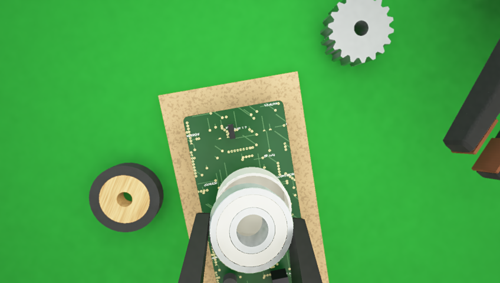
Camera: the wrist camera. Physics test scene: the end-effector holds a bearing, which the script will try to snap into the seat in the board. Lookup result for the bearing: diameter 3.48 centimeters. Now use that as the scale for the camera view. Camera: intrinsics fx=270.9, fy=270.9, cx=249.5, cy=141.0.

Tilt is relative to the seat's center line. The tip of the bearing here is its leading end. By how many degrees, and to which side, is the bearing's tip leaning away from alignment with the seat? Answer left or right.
7 degrees, left

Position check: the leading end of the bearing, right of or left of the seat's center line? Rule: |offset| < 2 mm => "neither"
Left

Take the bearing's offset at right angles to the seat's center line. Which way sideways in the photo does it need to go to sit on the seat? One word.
right

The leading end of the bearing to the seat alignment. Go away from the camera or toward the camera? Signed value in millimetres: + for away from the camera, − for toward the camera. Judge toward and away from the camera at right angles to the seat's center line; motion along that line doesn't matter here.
-0.6

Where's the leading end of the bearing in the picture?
(247,221)

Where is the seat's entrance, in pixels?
(253,211)

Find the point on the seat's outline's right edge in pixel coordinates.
(288,205)

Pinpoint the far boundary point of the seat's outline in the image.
(258,244)

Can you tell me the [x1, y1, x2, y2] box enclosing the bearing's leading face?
[209, 183, 285, 259]

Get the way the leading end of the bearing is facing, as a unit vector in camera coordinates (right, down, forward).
[-0.15, 0.00, 0.99]

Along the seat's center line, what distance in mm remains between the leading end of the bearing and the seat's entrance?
9.6 mm

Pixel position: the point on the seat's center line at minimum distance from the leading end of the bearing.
(254,219)

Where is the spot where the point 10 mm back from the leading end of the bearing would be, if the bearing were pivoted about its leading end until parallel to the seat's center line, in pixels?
(249,231)

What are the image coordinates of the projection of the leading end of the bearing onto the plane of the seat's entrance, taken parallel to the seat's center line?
(246,213)
